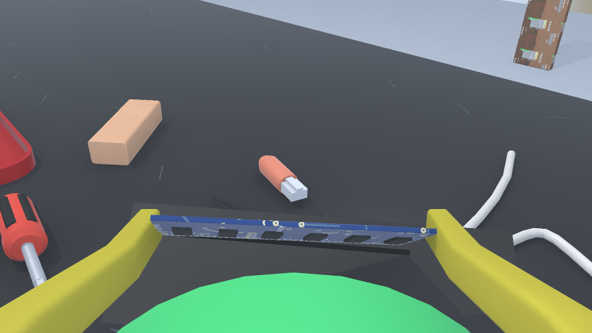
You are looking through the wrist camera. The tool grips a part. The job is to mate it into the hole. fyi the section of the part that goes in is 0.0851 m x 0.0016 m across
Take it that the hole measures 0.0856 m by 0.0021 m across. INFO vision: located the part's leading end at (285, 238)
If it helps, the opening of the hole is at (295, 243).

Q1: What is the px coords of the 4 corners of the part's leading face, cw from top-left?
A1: (167, 230), (394, 240), (394, 245), (166, 235)
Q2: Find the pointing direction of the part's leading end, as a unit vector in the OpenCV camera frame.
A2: [-0.17, 0.26, 0.95]
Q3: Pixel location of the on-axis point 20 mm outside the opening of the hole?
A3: (293, 223)
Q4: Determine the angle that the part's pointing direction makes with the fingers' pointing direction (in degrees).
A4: 34°
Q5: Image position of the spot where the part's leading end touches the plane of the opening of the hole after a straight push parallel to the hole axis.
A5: (286, 249)
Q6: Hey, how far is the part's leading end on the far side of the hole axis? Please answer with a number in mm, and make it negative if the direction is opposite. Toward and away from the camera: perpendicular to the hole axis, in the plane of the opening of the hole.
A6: -2
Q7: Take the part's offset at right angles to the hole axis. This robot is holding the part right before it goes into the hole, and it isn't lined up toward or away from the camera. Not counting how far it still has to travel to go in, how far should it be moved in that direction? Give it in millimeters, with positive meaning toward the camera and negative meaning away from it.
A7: -2 mm
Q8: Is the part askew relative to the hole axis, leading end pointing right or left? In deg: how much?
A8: left, 10°
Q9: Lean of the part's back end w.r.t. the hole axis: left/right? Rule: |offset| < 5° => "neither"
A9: right
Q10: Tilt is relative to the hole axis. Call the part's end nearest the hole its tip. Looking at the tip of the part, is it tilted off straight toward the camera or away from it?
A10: Away
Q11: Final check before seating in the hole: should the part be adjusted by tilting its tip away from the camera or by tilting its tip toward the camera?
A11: It should be adjusted by tilting its tip 14° toward the camera.
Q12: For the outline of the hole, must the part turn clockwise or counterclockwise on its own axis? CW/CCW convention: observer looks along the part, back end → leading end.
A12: clockwise
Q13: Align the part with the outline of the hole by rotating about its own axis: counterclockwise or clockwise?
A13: clockwise
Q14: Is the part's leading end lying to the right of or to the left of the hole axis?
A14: left
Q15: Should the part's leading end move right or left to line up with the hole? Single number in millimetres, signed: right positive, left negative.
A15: 3
